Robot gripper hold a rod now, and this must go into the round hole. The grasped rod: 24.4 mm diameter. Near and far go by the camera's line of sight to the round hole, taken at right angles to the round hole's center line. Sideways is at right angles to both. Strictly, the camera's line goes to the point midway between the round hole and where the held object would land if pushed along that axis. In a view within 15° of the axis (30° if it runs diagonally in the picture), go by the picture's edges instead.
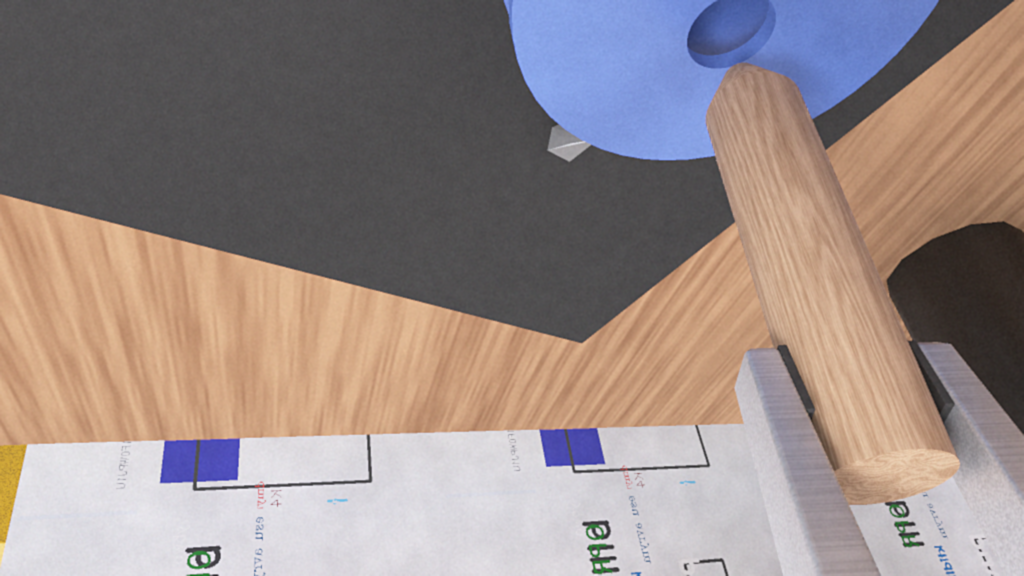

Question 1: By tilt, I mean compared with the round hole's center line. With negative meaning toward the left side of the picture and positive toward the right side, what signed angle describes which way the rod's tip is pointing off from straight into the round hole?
+3.5°

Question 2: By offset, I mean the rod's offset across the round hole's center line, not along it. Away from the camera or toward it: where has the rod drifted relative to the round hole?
Away from it

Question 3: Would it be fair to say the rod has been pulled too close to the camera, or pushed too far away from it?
pushed

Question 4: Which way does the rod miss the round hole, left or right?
left

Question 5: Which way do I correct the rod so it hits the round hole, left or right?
right

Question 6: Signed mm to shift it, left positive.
-2.9 mm

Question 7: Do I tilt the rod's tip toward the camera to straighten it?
Yes.

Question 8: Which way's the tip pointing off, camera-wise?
Away from the camera.

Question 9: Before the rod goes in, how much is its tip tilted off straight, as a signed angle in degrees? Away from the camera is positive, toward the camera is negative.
+4.7°
